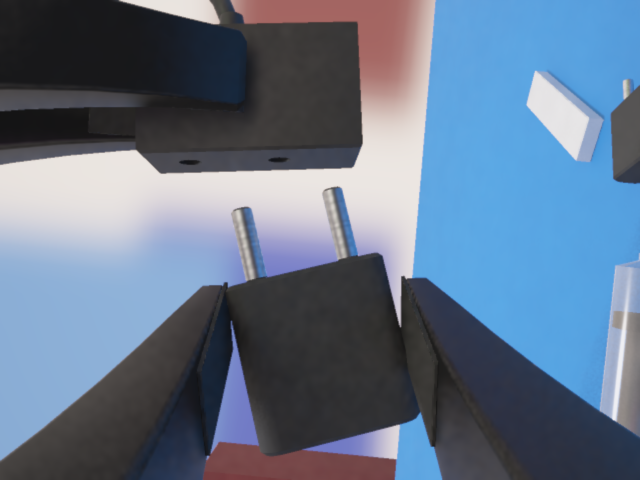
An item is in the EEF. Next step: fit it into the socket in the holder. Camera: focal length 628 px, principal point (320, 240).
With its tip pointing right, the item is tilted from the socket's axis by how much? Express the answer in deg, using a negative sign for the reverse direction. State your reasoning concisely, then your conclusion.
Tip at (286, 198)
30 mm back along its center line: (320, 342)
If it were straight, that would be at (291, 346)
The difference has a component of 29.1 px right
At about 4.99 px/mm, that's 29.1 / 4.99 = 5.8 mm
Its back end leans asin(5.8 / 30) = 11° that way, so its tip points left
Answer: -11

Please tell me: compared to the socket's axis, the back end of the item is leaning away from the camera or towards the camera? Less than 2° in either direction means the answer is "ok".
ok

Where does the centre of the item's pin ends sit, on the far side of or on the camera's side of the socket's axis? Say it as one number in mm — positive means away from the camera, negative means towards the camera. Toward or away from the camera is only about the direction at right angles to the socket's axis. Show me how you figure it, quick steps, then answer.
Tip at (286, 198), socket at (235, 161)
Gap along the axis ≈ 9.5 mm
Pushed straight in, it lands at (284, 153)
Its miss has a component of 7.4 px towards the camera
Scale that way ≈ 1.14 px/mm
Offset = 7.4 / 1.14 = 6.5 mm
Answer: -6.5

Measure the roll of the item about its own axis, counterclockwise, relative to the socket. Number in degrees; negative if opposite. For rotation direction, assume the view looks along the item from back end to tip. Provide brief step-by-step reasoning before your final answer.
Across its tip, its midline runs from (230, 210) to (341, 186)
Matched to the socket, that would run from (230, 211) to (341, 186)
So it's rolled about 2° clockwise
Answer: -2

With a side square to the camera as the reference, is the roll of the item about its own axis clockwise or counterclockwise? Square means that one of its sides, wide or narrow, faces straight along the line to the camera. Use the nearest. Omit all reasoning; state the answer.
clockwise
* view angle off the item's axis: 81°
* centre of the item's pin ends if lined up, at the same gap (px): (236, 204)
